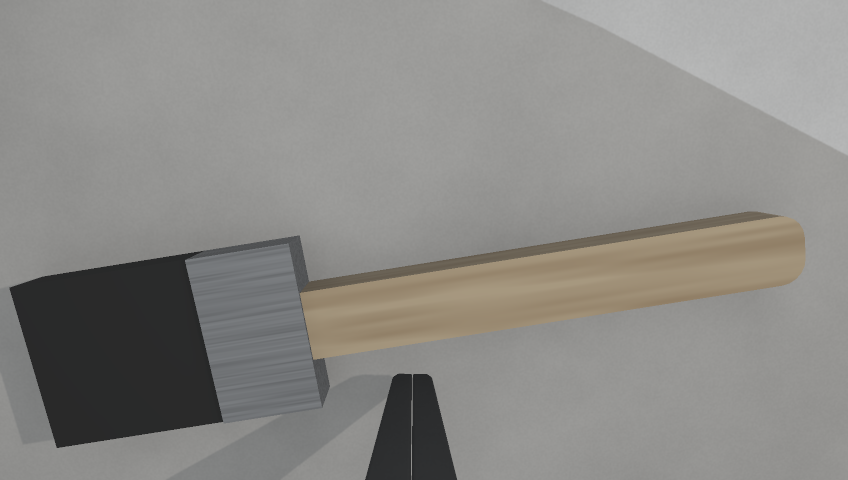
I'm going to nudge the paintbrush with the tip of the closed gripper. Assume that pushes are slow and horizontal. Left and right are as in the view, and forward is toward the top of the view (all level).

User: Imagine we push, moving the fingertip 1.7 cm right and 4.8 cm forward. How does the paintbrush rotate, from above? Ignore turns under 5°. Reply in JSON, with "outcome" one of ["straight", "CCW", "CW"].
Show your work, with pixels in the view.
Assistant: The push goes from (412, 379) to (476, 204).
In the view, it goes mostly up.
The center of mass is at (340, 315).
The push's line passes right of the center of mass.
Pushing up, right of the center of mass, turns it counterclockwise.
Answer: {"outcome": "CCW"}
